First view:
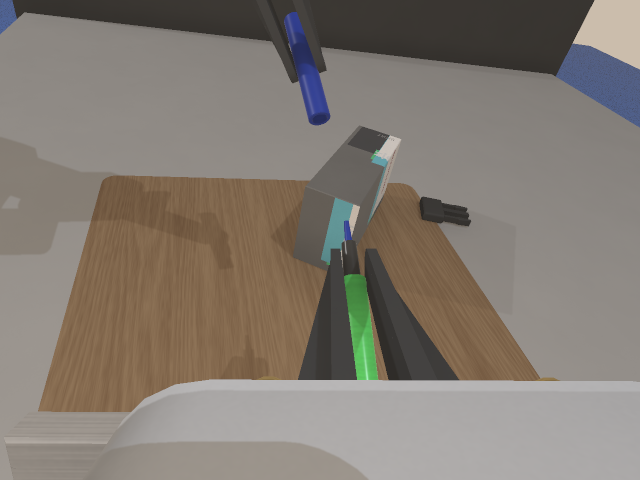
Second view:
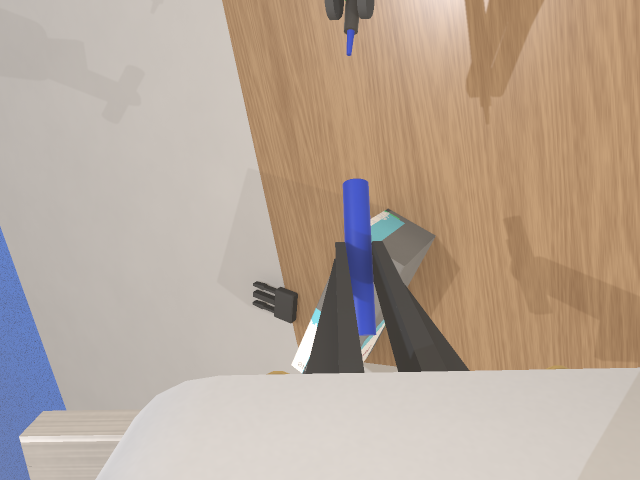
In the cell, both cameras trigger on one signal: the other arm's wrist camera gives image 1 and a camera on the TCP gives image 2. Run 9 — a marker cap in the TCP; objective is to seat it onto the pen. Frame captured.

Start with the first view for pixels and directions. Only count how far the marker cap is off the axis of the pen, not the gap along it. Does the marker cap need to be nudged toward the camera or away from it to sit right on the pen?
Away from it

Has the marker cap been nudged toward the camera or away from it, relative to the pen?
Toward it

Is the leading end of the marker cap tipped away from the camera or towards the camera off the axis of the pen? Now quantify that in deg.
away, 10 degrees

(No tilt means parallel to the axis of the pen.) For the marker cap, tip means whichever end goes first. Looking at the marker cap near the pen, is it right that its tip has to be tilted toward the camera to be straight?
Yes

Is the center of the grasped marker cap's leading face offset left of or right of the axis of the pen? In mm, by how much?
left, 6.9 mm

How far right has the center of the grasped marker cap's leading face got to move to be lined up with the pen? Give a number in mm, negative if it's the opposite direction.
6.9
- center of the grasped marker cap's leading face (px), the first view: (319, 119)
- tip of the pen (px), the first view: (346, 221)
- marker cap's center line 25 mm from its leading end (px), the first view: (307, 73)
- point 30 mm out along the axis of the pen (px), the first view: (339, 159)
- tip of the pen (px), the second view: (348, 54)
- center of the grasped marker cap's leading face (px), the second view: (355, 183)
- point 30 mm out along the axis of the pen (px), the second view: (343, 129)
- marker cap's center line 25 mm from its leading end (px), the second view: (358, 247)
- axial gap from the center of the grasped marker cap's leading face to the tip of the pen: 51.5 mm
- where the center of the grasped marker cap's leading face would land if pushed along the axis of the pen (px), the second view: (365, 51)
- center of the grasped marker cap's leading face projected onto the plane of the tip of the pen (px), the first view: (328, 220)

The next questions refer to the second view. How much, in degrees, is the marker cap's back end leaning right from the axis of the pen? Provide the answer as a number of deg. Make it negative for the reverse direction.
6

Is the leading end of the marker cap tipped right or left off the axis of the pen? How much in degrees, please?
left, 6 degrees

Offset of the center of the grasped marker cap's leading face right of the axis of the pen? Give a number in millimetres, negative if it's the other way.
6.3

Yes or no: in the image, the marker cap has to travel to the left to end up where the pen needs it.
Yes
